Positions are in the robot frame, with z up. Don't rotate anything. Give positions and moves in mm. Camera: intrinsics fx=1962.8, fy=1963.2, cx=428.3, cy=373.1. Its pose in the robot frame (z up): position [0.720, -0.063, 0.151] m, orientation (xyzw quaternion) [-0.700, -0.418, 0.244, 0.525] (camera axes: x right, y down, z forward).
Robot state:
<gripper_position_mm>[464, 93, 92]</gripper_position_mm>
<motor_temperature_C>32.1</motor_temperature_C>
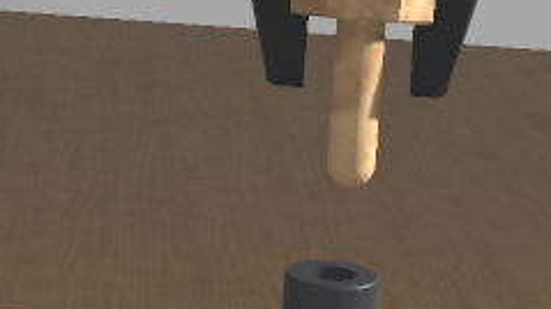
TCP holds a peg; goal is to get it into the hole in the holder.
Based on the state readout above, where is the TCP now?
[464, 93, 92]
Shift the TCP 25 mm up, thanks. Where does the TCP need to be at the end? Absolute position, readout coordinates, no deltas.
[464, 93, 117]
